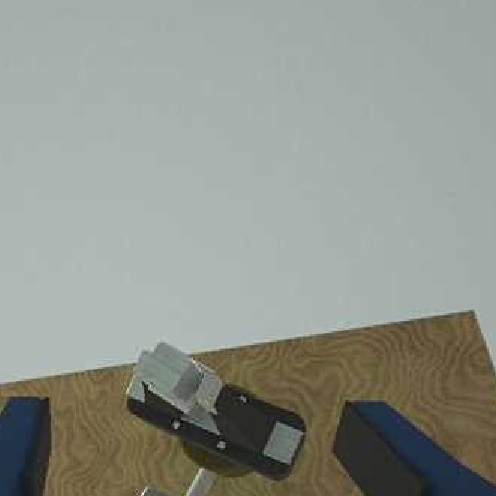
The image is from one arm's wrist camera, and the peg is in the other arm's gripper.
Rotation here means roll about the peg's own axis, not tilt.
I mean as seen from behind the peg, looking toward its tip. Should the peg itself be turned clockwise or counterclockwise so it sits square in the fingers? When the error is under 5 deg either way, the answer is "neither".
clockwise
